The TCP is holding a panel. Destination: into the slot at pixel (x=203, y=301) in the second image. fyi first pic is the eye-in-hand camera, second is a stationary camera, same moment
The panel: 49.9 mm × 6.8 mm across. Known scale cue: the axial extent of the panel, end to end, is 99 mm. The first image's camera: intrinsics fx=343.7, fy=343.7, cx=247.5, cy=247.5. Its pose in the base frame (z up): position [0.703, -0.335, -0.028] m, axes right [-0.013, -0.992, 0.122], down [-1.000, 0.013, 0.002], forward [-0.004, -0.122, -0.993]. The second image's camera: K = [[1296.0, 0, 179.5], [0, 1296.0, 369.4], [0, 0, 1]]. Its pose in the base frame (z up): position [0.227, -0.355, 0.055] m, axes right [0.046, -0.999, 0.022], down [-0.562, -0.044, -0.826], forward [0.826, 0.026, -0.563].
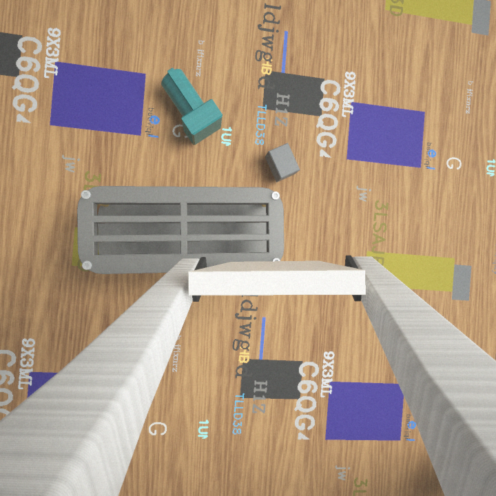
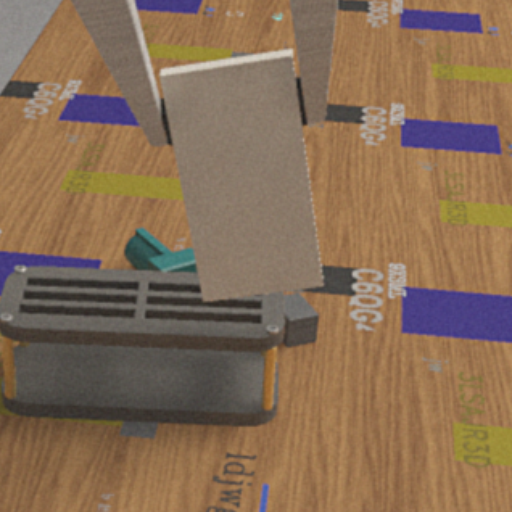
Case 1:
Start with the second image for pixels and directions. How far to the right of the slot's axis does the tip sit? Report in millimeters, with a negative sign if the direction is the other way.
25.2
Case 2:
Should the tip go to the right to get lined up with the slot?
no
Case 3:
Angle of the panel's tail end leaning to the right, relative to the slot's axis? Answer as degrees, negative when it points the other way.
-11
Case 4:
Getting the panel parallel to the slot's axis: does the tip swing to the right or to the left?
left
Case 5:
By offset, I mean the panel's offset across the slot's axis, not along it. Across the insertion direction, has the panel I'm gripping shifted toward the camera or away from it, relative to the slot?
It has shifted toward the camera.
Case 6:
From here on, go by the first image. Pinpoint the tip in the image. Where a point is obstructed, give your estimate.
(274, 267)
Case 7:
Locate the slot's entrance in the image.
(228, 228)
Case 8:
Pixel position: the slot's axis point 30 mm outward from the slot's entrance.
(231, 224)
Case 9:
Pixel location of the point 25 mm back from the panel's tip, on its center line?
(274, 269)
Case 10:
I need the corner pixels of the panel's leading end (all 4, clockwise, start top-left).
(231, 261), (319, 260), (319, 272), (231, 273)
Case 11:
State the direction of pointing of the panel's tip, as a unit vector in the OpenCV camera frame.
[0.08, 0.01, 1.00]
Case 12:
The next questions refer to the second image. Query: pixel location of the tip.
(263, 290)
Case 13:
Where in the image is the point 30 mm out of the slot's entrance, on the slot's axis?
(205, 241)
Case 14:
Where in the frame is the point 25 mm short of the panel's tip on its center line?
(254, 237)
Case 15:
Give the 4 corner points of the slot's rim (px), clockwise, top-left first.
(146, 294), (261, 299), (261, 308), (145, 303)
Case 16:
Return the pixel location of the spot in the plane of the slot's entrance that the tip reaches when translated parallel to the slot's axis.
(260, 333)
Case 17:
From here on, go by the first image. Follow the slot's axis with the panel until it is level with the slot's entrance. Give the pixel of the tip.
(268, 265)
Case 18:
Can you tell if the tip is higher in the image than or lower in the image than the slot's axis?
lower
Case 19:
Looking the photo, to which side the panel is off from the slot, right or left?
Right
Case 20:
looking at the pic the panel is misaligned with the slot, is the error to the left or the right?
to the right
